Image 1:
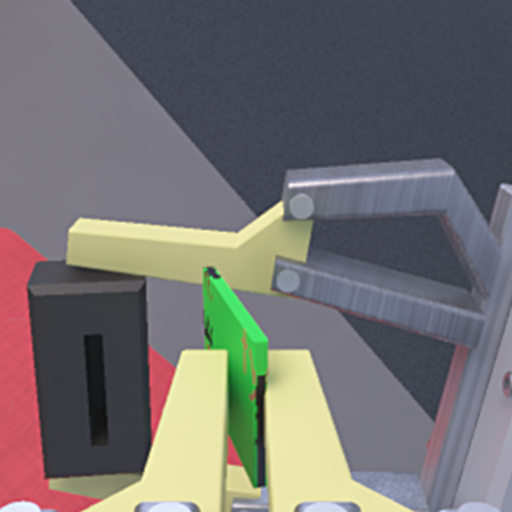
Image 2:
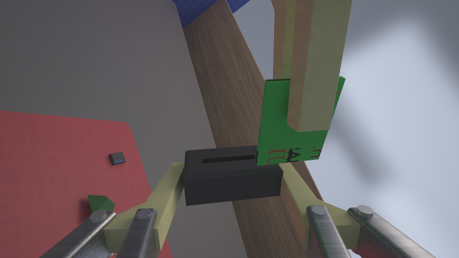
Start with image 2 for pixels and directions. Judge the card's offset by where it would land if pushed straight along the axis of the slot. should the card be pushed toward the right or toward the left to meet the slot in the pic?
toward the left
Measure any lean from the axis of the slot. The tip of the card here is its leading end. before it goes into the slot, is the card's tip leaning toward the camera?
no
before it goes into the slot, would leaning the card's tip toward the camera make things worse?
no
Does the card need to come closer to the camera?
No.
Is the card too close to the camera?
Yes.
